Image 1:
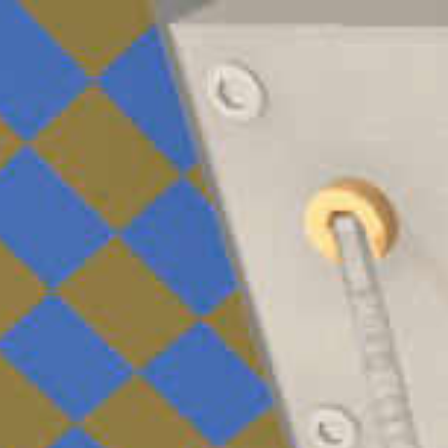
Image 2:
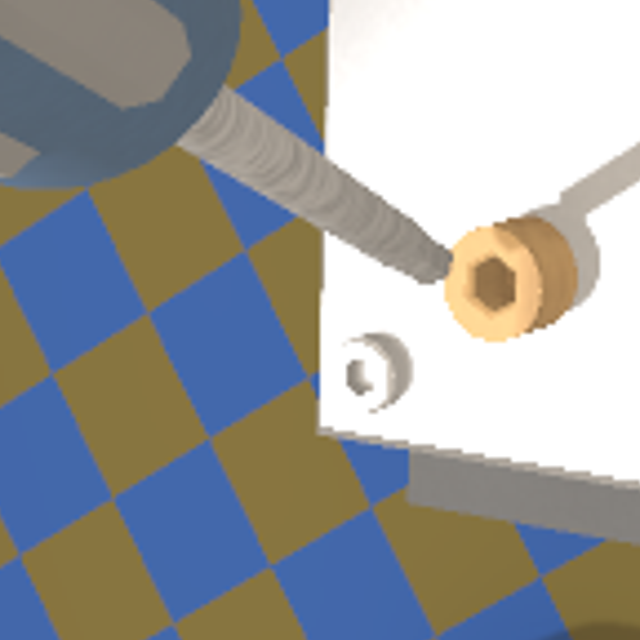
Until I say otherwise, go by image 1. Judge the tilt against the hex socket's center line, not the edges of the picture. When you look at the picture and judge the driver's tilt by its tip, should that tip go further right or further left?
The tip should go further right.
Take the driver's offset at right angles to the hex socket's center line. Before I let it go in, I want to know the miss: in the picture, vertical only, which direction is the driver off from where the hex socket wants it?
Up
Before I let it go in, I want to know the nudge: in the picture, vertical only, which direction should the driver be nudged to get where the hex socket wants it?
Down
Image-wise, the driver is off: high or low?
High
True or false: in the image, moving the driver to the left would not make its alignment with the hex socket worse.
True
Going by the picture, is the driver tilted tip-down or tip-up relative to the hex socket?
tip-up
